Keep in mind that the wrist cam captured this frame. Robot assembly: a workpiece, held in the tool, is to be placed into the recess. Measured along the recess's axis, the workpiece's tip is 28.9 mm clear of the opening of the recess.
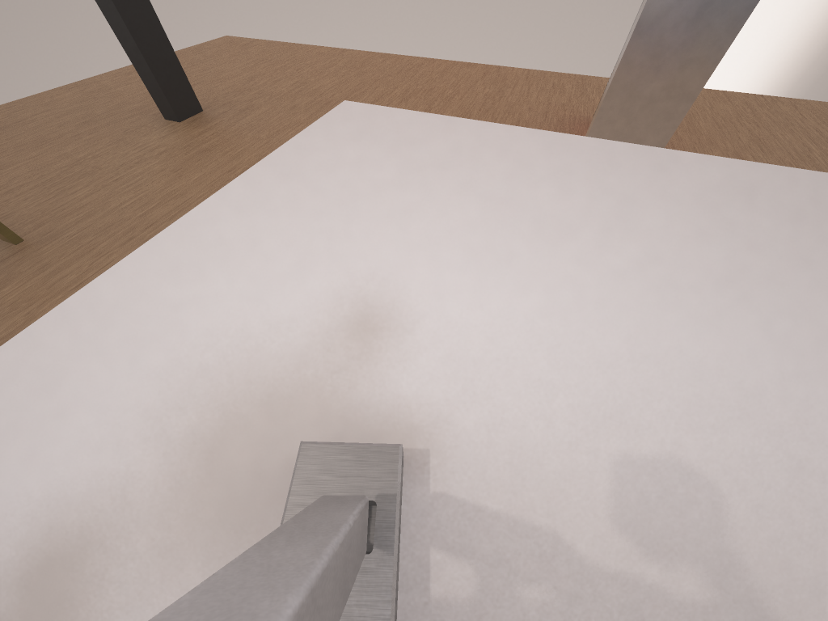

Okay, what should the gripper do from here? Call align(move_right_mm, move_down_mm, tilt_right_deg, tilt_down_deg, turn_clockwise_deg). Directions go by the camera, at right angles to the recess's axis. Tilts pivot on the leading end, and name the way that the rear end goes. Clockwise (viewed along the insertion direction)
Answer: align(-0.8, -0.6, 0, -16, 2)
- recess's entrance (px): [353, 525]
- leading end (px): [342, 524]
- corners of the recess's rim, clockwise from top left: [335, 499], [377, 500], [372, 554], [327, 553]
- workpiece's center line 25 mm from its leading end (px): [320, 553]
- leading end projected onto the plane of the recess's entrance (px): [354, 527]
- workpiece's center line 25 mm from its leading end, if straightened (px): [325, 521]
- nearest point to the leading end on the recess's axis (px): [340, 522]
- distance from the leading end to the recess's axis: 1.0 mm
